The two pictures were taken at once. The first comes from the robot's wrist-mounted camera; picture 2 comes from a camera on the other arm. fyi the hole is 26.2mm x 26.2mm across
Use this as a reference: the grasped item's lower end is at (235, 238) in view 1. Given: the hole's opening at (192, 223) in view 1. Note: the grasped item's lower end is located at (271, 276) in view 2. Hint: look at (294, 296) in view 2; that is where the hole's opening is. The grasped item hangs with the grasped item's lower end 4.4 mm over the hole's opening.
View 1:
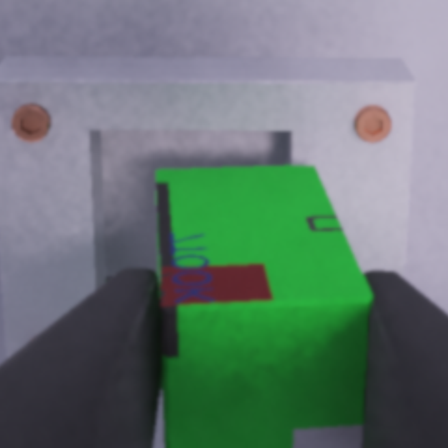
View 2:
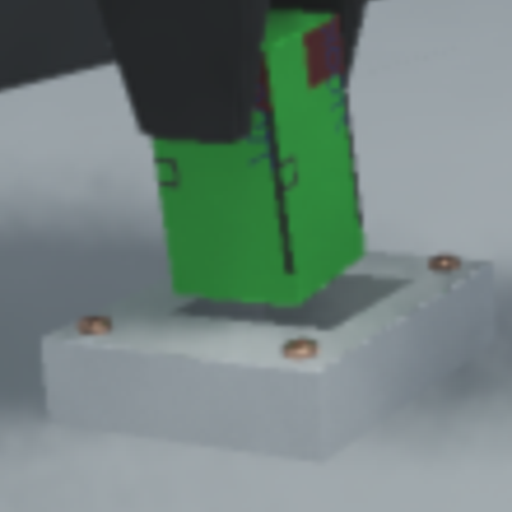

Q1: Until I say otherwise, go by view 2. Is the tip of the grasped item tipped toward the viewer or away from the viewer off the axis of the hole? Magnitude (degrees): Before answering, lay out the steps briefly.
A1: If it were straight, the grasped item would be seen about 74° from end-on
It's seen about 71° from end-on
Its tail end leans 74 - 71 = 3° toward the viewer, so its tip points away from the viewer
Final answer: 3° away

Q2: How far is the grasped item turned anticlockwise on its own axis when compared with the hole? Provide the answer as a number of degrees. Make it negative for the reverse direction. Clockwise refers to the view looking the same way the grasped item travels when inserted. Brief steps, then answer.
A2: Across its tip, its midline runs from (214, 272) to (331, 281)
Matched to the hole, that would run from (214, 272) to (331, 281)
So it's rolled about 0°
Final answer: 0

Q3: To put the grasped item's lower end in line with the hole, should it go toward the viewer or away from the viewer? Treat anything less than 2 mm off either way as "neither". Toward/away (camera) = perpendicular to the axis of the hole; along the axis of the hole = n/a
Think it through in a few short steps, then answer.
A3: View 2: tip at (271, 276), hole at (294, 296)
View 1: tip at (235, 238), hole at (192, 223)
Let g be the gap along the axis, d the offset away from view 2's camera, and s the offset to the right in view 2
s ≈ -3.0 mm
In view 2 it looks 2.9 mm out along the axis: 0.96 g + 0.28 d = 2.9
In view 1 it looks 5.7 mm across the axis (right is positive): -0.81 d - 0.59 s = 5.7
Solving: g = 4.4 mm, d = -4.9 mm
Final answer: away

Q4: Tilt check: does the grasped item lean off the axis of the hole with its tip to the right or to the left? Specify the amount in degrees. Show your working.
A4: Tip at (271, 276)
20 mm back along its center line: (253, 141)
If it were straight, that would be at (262, 138)
The difference has a component of 9.3 px to the left
At about 7.23 px/mm, that's 9.3 / 7.23 = 1.3 mm
Its tail end leans asin(1.3 / 20) = 4° that way, so its tip points to the right
Final answer: 4° right
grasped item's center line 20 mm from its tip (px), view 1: (251, 314)
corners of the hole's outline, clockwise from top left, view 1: (89, 129), (292, 130), (288, 311), (96, 312)
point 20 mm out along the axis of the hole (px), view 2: (286, 160)
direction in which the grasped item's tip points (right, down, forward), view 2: [0.10, 0.94, 0.34]
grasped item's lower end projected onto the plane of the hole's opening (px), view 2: (273, 307)
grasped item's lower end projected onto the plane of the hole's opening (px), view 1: (235, 224)
